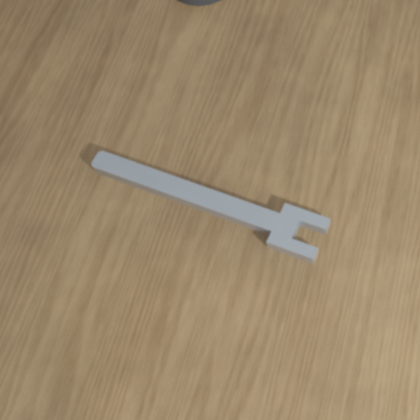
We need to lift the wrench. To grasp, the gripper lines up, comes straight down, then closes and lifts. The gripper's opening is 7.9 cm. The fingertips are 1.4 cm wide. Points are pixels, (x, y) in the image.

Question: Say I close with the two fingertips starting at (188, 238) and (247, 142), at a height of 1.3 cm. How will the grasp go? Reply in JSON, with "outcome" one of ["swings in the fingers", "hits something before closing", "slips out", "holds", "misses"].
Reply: {"outcome": "misses"}
